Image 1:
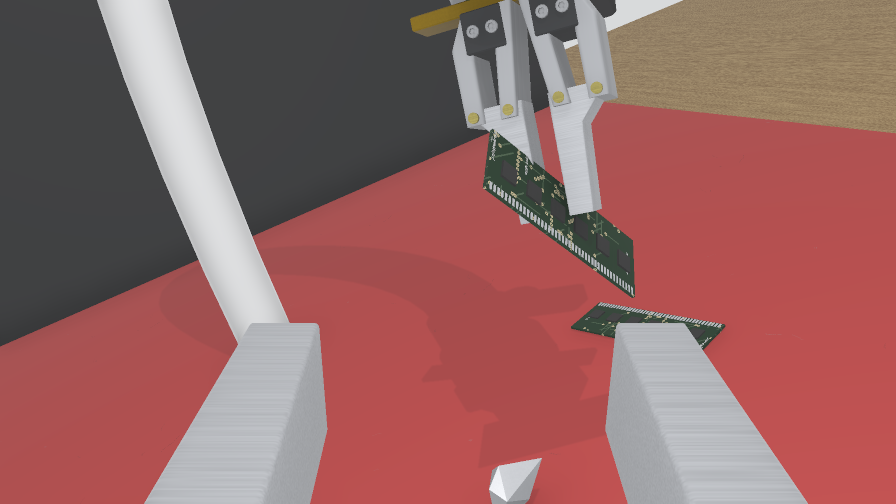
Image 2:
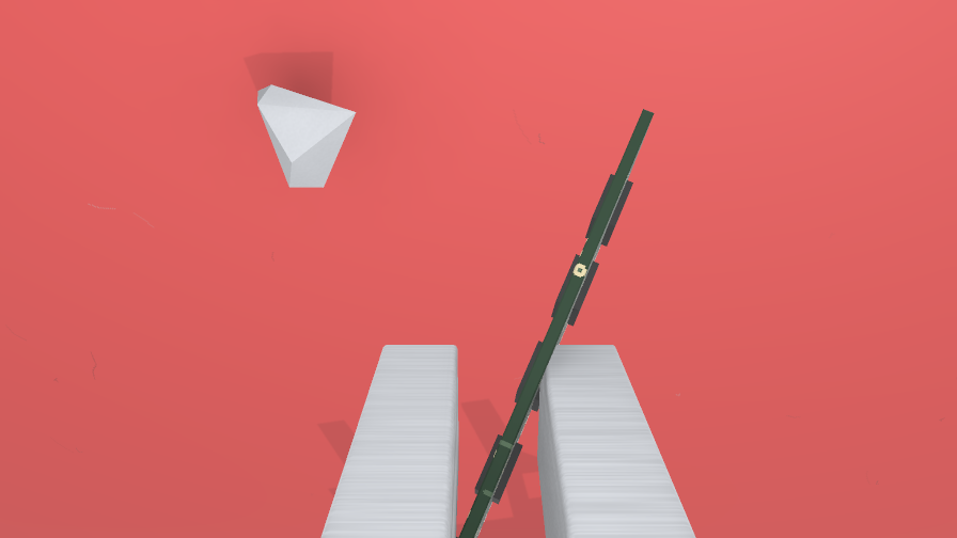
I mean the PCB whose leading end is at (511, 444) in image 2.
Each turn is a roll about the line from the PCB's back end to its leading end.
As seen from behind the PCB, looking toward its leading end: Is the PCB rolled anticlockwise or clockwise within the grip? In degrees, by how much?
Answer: 24° clockwise
